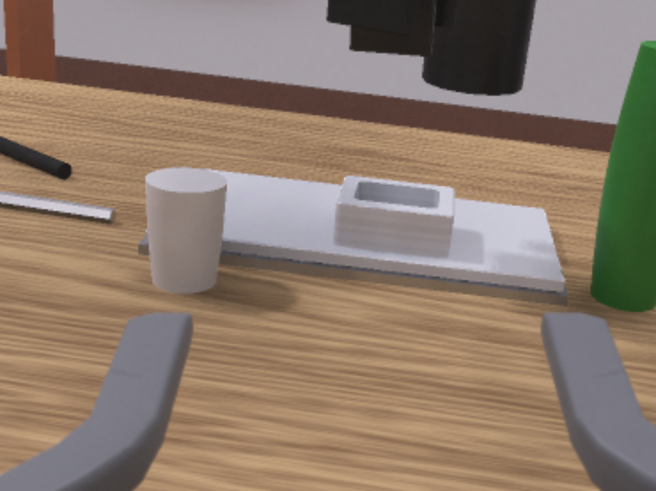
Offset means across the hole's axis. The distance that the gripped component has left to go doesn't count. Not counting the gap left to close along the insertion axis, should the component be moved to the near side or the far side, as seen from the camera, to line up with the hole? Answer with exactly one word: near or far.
far
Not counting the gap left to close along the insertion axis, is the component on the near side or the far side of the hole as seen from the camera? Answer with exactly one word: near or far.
near
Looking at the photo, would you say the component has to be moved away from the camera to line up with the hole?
Yes
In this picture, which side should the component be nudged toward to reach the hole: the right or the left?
It should be nudged toward the right.
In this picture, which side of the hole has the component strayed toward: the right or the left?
It has strayed toward the left.
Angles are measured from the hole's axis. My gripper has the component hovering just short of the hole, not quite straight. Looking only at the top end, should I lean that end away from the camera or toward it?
Away from the camera.
